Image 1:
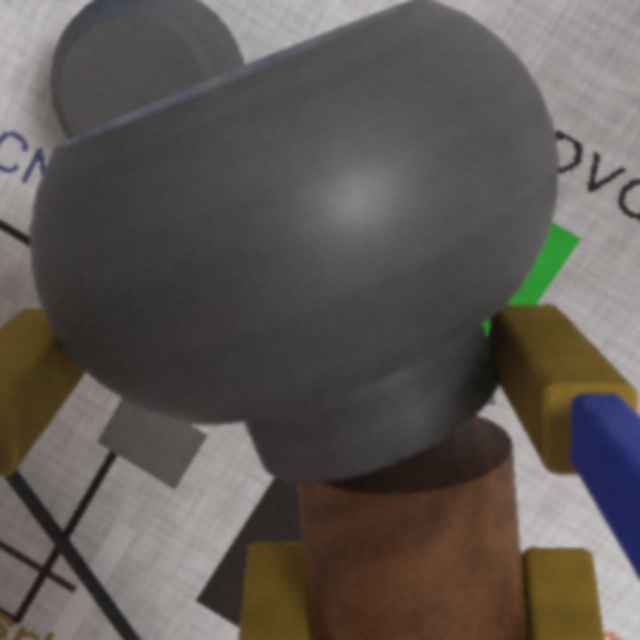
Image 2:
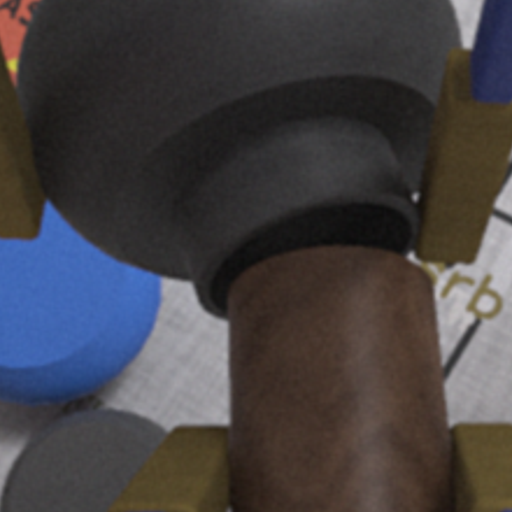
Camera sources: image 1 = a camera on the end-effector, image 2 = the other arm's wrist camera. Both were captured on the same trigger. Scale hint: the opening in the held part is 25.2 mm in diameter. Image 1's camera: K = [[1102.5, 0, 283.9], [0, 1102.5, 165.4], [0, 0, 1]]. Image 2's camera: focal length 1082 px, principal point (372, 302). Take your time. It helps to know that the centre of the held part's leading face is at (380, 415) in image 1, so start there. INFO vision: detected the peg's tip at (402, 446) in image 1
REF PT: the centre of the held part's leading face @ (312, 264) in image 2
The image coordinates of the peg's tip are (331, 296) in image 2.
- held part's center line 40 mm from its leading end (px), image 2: (214, 11)
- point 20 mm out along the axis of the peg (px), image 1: (386, 271)
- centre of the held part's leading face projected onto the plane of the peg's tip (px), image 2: (313, 295)
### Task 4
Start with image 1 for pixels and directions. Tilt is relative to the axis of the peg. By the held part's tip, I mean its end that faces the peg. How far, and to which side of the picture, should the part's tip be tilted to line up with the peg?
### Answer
16° to the left
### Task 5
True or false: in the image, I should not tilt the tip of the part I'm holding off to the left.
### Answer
False
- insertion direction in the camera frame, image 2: [0.07, 0.89, -0.44]
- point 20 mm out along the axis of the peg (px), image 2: (323, 154)
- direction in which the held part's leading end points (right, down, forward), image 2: [0.35, 0.85, -0.39]
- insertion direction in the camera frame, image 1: [0.10, 0.99, 0.13]
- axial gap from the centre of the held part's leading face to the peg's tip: 4 mm
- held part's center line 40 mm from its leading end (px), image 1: (241, 77)
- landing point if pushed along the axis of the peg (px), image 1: (383, 450)
